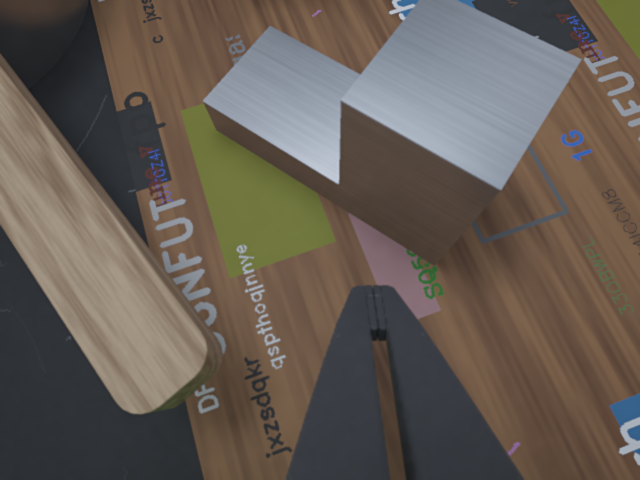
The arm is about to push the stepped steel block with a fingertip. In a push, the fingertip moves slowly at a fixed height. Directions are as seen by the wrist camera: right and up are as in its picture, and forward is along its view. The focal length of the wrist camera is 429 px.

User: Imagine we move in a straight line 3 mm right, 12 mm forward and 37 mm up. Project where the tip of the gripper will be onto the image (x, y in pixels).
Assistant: (377, 154)

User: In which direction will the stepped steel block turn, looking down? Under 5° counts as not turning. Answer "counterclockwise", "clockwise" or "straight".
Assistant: straight
